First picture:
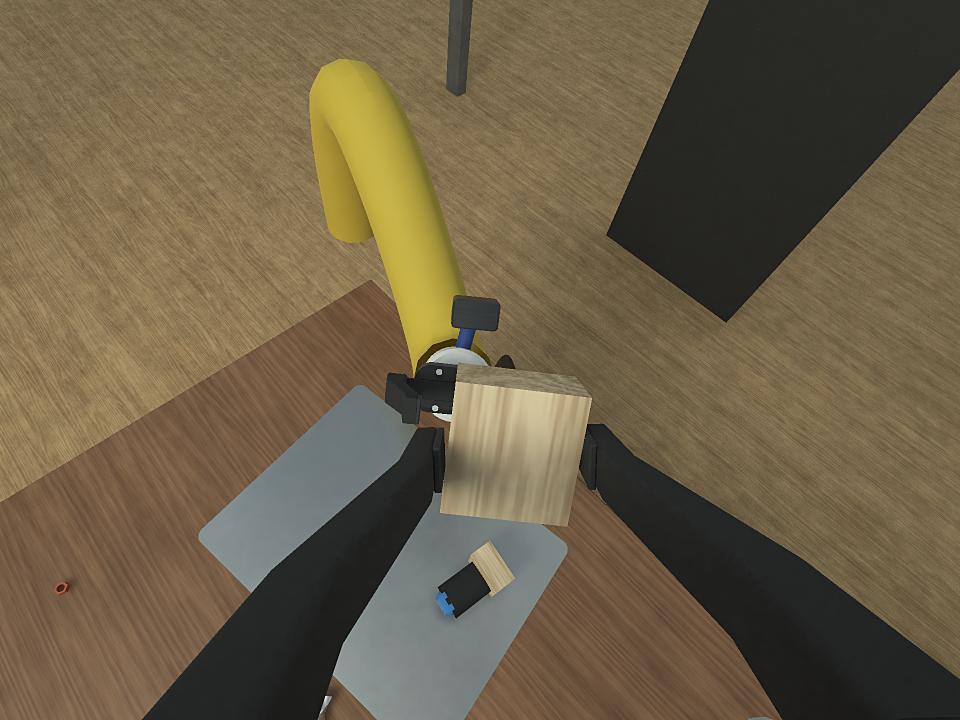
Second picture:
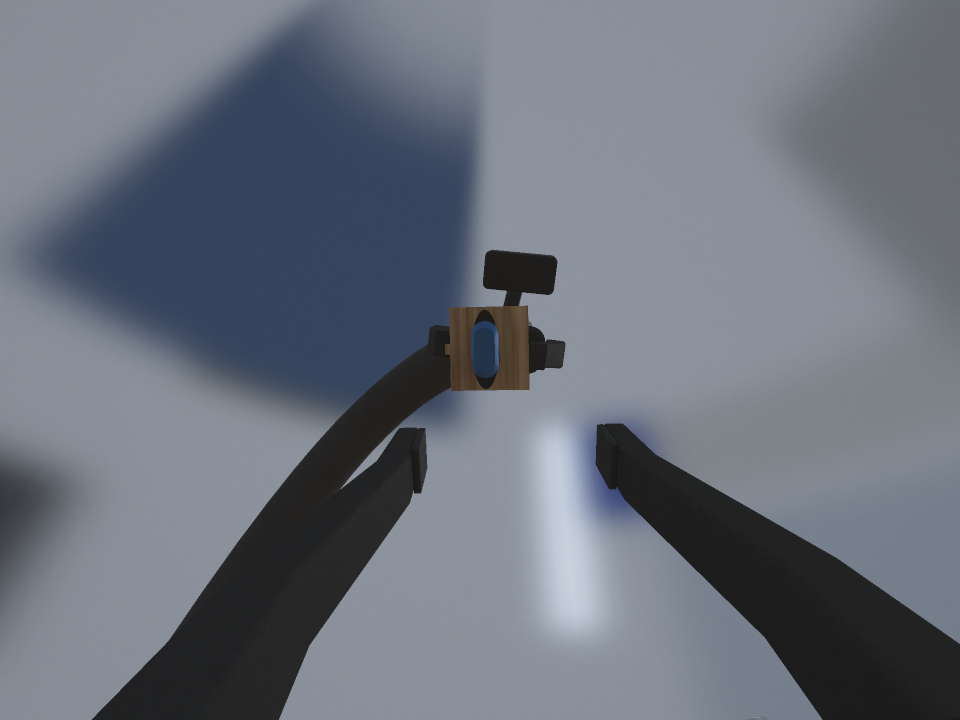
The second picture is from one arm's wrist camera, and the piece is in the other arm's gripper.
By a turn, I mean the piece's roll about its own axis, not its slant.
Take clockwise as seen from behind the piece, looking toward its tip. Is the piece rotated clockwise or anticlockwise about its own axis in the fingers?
Clockwise
